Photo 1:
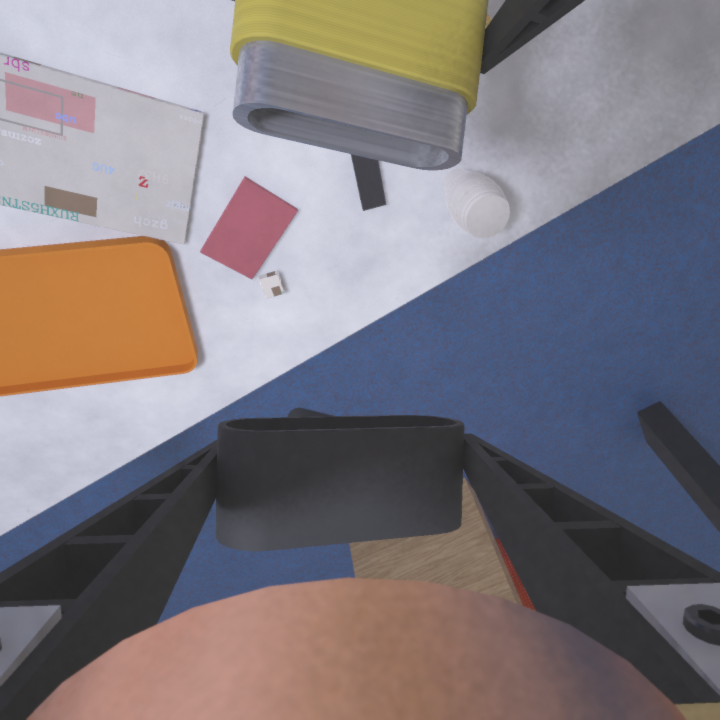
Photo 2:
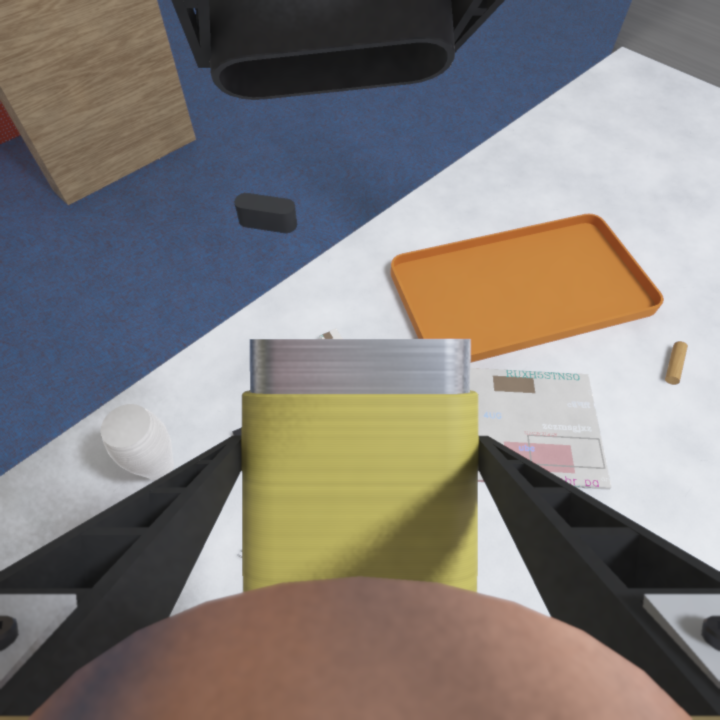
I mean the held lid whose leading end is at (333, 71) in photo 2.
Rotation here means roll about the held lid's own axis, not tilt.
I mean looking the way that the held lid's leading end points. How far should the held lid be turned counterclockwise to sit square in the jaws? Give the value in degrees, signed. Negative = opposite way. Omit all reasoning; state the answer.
17
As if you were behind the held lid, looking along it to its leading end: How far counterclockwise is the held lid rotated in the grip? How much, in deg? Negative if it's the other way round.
-17
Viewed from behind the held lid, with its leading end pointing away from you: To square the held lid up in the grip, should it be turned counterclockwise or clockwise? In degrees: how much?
Counterclockwise, 17°
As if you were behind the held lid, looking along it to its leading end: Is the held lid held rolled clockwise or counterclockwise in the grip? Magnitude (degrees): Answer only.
Clockwise, 17°
